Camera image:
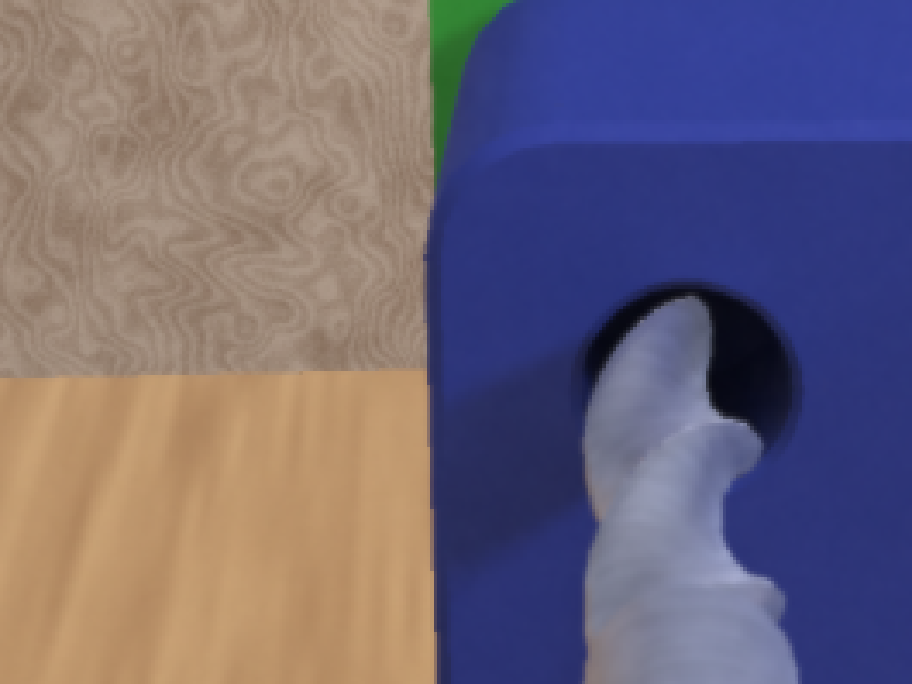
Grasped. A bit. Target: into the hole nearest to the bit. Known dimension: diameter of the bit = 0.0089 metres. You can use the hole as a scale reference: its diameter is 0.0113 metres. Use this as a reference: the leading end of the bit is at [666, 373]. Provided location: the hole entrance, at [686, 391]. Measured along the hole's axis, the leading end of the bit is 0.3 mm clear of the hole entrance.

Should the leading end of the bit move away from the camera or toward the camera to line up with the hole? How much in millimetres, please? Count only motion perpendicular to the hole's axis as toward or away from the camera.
Away, 1 mm
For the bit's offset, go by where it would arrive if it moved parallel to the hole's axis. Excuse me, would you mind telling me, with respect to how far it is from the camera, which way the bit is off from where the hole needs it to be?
Too near the camera
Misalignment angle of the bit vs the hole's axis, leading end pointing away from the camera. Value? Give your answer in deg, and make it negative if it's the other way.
1
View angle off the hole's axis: 18°
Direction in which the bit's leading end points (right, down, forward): [-0.03, -0.33, 0.94]
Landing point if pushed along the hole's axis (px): [666, 371]
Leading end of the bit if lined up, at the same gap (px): [686, 393]
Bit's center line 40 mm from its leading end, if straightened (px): [667, 656]
